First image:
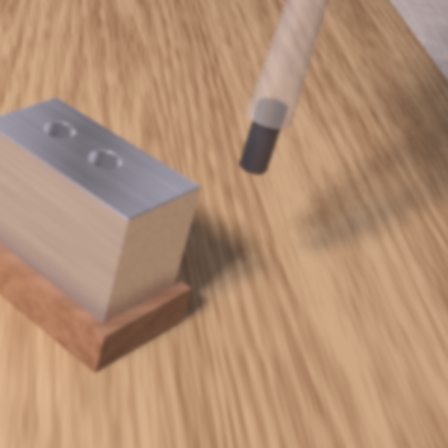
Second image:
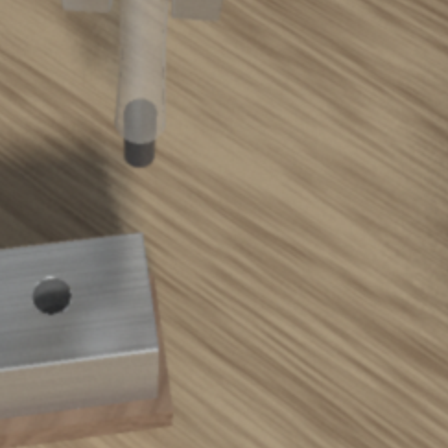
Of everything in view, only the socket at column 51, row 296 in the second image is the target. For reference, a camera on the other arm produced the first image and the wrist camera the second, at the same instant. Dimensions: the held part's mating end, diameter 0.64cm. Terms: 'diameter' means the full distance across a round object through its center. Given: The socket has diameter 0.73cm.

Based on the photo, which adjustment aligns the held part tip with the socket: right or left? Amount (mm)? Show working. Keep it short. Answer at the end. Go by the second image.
Tip at (139, 154), socket at (51, 296)
Gap along the axis ≈ 0.2 mm
Pushed straight in, it lands at (139, 155)
Its miss has a component of 96.7 px right
Scale that way ≈ 5.14 px/mm
Offset = 96.7 / 5.14 = 18.8 mm
Answer: Left, 18.8 mm
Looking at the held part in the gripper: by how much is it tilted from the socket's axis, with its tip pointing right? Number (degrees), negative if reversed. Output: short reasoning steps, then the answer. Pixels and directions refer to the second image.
Tip at (139, 154)
50 mm back along its center line: (143, 7)
If it were straight, that would be at (138, 6)
The difference has a component of 5.1 px right
At about 5.99 px/mm, that's 5.1 / 5.99 = 0.9 mm
Its tail end leans asin(0.9 / 50) = 1° that way, so its tip points left
Answer: -1
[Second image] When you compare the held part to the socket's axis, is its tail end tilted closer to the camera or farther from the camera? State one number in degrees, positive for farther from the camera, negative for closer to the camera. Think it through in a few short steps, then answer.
Tip at (139, 154)
50 mm back along its center line: (143, 7)
If it were straight, that would be at (138, 6)
The difference has a component of 0.5 px closer to the camera
At about 4.81 px/mm, that's 0.5 / 4.81 = 0.1 mm
Its tail end leans asin(0.1 / 50) = 0° that way
Answer: 0
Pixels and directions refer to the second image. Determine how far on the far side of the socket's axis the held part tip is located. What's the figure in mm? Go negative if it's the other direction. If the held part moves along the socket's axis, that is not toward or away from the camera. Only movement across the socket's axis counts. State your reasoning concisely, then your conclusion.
The second image: tip at (139, 154), socket at (51, 296)
The first image: tip at (252, 167), socket at (104, 159)
Let g be the gap along the axis, d the offset away from the second image's camera, and s the offset to the right in the second image
s ≈ 18.8 mm
In the second image it looks 24.2 mm out along the axis: 0.39 g + 0.92 d - 0.1 s = 24.2
In the first image it looks 5.5 mm out along the axis: 0.86 g + 0.4 d - 0.32 s = 5.5
Solving: g = 0.3 mm, d = 28.2 mm
Answer: 28.2
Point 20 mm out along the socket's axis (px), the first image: (122, 79)
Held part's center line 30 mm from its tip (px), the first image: (291, 48)
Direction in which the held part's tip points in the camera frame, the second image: [-0.04, 0.58, 0.81]
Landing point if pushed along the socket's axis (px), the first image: (252, 168)
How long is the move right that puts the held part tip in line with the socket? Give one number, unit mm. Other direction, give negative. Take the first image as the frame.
-31.5
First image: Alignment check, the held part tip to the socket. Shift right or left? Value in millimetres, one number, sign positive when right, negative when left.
-31.5
